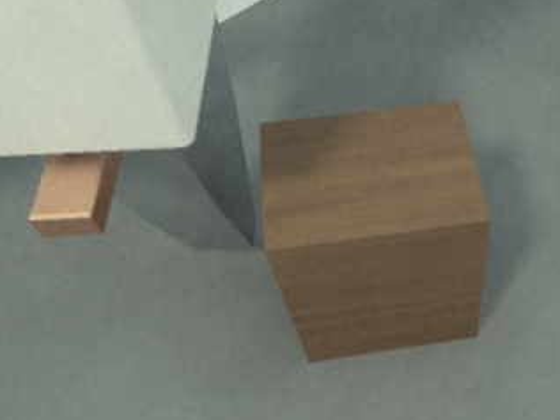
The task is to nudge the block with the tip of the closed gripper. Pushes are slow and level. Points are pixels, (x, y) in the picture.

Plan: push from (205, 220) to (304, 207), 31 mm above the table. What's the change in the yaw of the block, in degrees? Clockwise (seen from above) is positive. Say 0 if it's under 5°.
6
